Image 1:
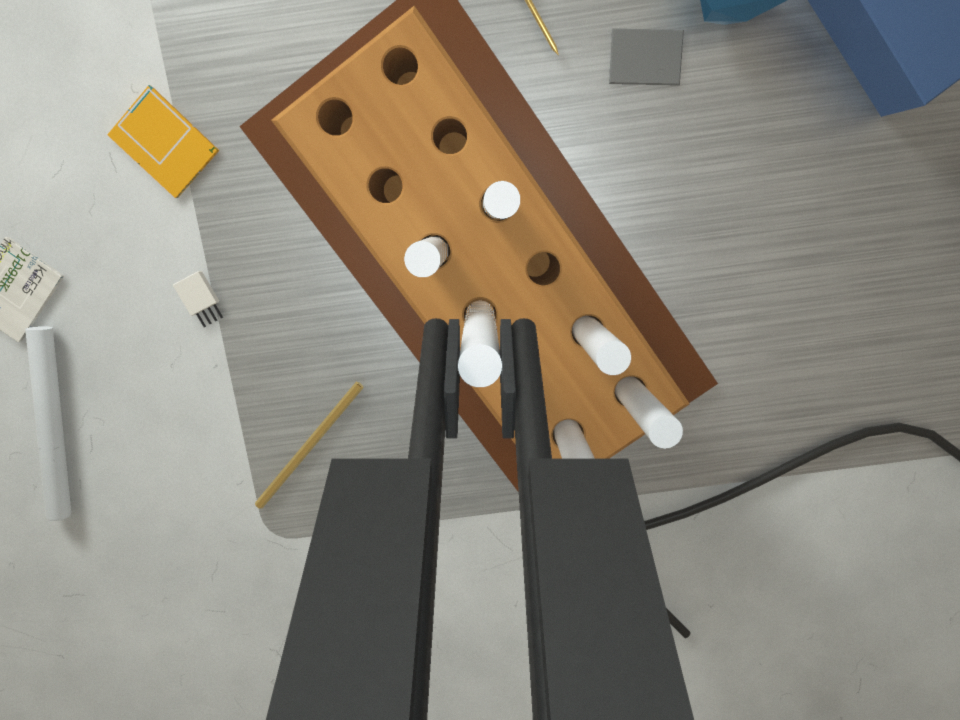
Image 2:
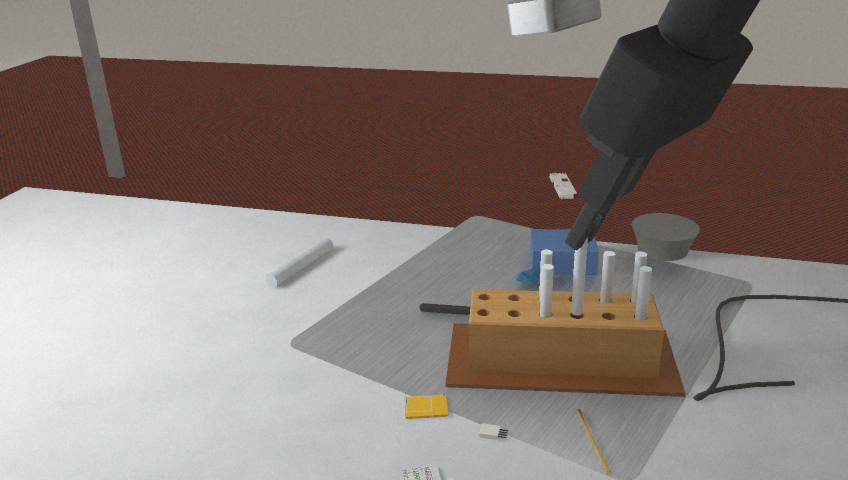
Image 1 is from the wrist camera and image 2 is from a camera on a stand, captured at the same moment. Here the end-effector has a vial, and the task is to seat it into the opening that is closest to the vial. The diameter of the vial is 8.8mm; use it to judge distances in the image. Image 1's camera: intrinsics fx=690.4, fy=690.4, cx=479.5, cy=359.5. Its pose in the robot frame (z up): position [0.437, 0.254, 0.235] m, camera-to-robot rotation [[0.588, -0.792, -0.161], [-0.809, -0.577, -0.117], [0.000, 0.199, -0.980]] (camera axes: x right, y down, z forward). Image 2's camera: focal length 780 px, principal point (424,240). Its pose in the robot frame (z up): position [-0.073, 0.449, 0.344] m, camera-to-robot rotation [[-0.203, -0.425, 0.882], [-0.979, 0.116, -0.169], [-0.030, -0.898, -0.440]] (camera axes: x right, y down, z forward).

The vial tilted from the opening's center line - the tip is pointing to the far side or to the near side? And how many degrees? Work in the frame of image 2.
0°
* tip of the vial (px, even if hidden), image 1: (480,314)
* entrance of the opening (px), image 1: (480,315)
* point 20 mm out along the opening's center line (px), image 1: (480,324)
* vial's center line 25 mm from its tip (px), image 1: (480,326)
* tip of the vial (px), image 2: (576,312)
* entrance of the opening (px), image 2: (577,315)
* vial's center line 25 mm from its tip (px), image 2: (578,284)
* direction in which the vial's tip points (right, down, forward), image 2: [0.03, 0.90, 0.44]
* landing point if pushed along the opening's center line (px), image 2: (576,314)
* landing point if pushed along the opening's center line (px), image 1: (480,313)
